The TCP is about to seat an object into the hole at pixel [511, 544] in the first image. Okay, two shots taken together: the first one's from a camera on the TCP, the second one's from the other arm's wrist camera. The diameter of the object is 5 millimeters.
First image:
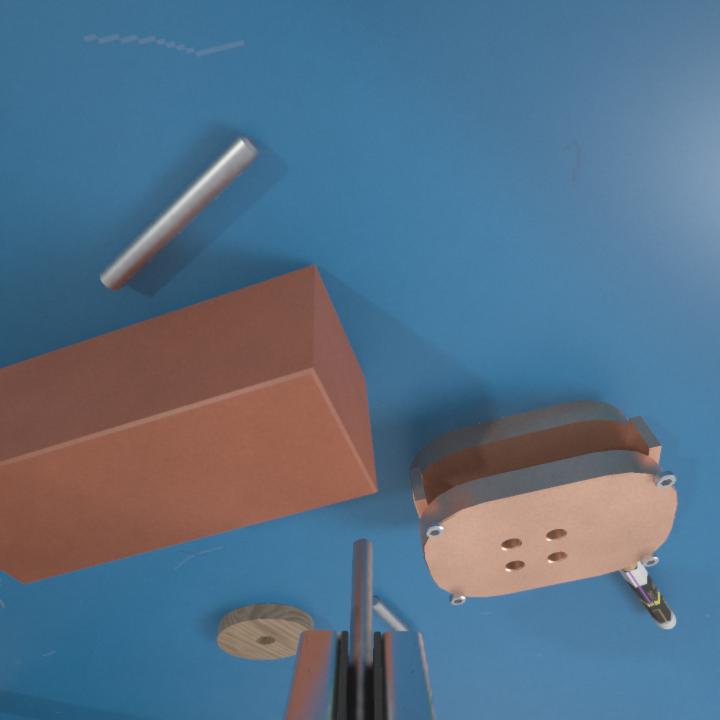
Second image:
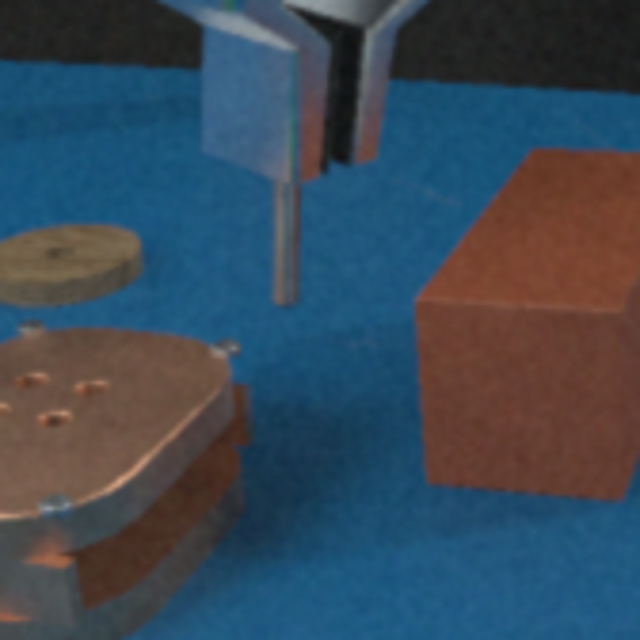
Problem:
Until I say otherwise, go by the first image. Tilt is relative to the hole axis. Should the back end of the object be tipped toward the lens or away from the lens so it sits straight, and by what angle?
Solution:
Away from the lens, 4°

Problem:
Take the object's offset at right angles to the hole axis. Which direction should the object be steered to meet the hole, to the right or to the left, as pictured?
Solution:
It should be steered to the right.

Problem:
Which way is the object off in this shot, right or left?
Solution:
It's off to the left.

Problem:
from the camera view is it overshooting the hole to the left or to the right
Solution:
to the left

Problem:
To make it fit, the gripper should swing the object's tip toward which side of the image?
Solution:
Left

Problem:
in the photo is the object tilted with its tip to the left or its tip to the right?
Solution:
right

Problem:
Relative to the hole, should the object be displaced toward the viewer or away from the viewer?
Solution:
Away from the viewer

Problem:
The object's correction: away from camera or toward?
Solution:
Away from the camera.
